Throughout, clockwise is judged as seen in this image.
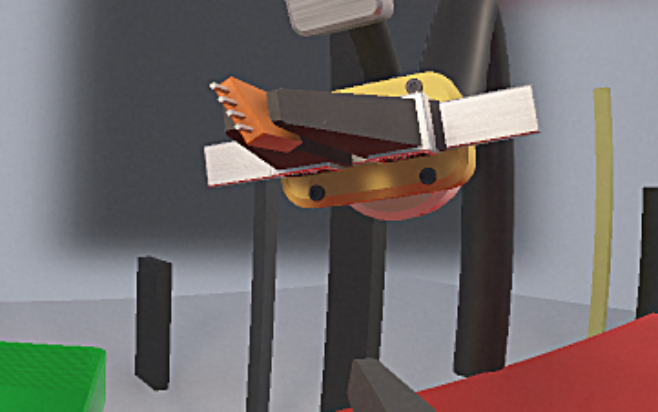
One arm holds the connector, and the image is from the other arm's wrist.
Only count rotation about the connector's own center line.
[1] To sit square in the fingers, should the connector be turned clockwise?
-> yes

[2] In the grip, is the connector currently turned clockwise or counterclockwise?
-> counterclockwise

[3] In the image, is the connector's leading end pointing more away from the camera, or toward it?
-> toward
